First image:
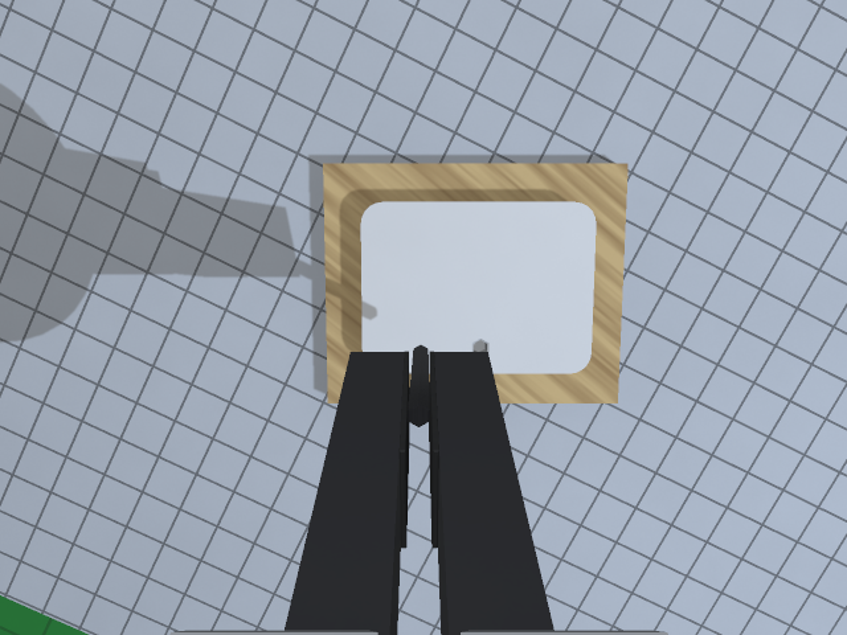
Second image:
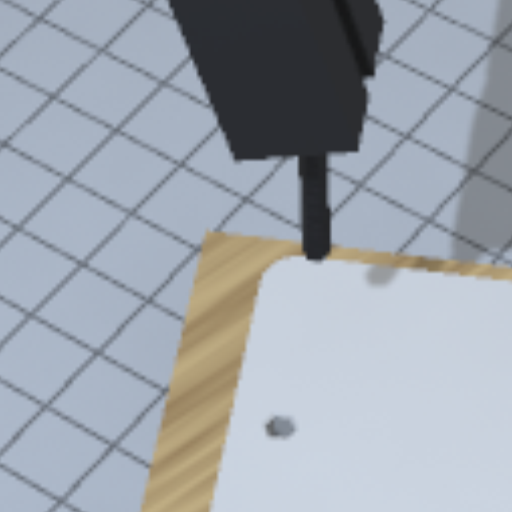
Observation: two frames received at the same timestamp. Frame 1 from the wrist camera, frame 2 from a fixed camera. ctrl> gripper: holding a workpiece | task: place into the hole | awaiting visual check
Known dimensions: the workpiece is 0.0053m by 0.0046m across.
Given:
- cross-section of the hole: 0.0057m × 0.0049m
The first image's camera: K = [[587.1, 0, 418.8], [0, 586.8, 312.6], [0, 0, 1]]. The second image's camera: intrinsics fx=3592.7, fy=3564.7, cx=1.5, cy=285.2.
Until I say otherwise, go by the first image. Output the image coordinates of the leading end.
[420, 352]

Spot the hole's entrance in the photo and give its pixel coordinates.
[480, 348]

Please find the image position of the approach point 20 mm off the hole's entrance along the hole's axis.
[486, 359]

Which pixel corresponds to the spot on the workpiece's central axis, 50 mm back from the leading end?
[419, 402]

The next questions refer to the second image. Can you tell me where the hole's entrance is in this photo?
[280, 425]

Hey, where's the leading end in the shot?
[316, 253]

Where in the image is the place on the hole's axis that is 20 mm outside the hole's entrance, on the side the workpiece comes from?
[280, 358]

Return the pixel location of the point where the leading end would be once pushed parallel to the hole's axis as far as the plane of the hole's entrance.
[315, 341]

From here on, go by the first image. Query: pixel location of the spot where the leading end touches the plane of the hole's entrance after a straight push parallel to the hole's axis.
[420, 338]

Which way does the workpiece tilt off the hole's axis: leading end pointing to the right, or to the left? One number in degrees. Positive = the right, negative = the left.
1

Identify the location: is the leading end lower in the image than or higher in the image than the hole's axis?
Higher

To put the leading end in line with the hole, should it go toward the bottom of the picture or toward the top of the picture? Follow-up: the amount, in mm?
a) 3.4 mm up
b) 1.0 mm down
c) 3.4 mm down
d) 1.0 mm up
c

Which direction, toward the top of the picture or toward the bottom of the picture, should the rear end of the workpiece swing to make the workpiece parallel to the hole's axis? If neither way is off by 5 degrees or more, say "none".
none

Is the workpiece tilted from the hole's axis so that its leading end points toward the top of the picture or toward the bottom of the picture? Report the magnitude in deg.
Up, 2 degrees

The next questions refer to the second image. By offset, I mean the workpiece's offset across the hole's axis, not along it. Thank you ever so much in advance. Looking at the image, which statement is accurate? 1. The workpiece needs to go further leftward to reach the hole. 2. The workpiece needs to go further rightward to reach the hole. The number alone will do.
1

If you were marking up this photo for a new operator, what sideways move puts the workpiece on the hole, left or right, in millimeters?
Left, 6.5 mm
